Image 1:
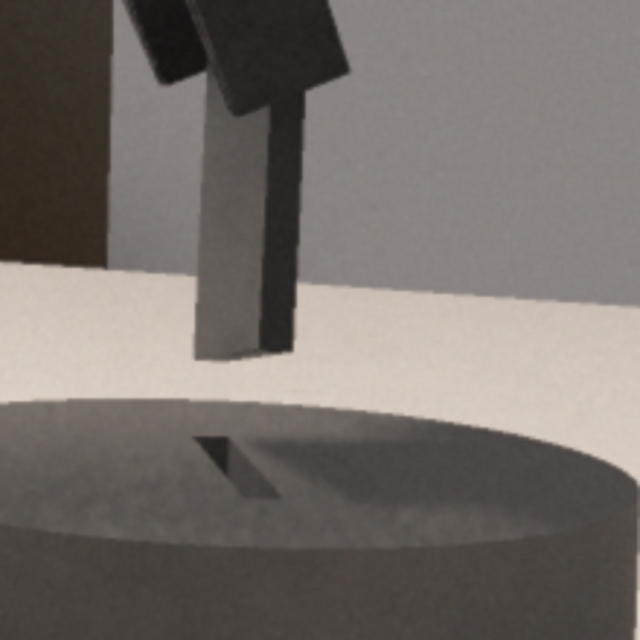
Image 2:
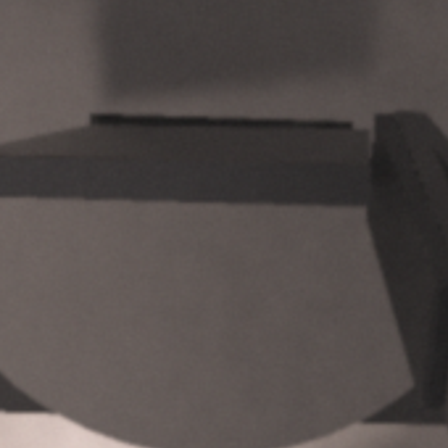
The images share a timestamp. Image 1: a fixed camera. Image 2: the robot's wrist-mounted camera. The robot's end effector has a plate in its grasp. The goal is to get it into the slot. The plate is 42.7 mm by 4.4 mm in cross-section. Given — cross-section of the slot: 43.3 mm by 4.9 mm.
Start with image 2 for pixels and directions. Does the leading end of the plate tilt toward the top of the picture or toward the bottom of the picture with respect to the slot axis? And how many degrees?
3° down
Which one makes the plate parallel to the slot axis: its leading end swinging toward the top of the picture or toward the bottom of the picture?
up
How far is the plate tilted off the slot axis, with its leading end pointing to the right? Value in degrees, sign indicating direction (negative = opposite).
10
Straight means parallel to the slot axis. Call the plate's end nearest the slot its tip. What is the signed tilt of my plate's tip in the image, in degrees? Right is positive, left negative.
10°
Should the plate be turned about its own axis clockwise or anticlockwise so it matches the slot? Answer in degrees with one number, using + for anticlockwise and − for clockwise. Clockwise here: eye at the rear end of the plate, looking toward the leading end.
-2
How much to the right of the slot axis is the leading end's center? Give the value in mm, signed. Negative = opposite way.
0.1
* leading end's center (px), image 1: (240, 356)
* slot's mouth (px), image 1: (236, 466)
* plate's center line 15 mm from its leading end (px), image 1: (246, 240)
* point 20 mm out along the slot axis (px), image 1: (240, 312)
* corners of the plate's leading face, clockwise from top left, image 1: (192, 360), (258, 350), (293, 352), (225, 362)
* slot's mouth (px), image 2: (220, 131)
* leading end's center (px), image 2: (225, 141)
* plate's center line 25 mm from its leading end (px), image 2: (200, 155)
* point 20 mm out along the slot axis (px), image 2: (227, 147)
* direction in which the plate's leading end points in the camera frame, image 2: [0.18, 0.04, 0.98]
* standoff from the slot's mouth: 14.2 mm
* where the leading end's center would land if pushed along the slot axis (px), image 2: (221, 130)
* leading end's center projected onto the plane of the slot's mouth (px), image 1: (237, 466)
